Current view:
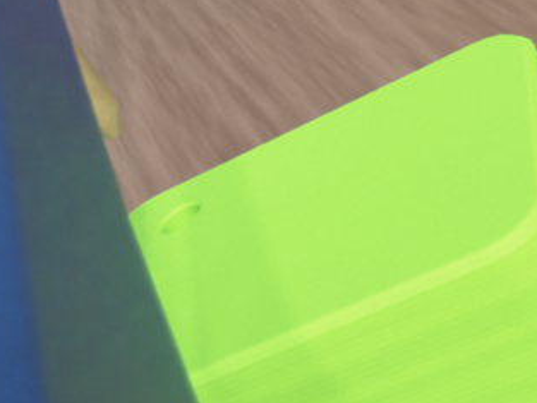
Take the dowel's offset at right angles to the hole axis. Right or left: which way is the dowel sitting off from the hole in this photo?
left

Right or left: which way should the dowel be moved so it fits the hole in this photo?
right

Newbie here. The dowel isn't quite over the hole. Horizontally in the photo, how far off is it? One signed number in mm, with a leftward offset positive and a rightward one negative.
+0.7 mm
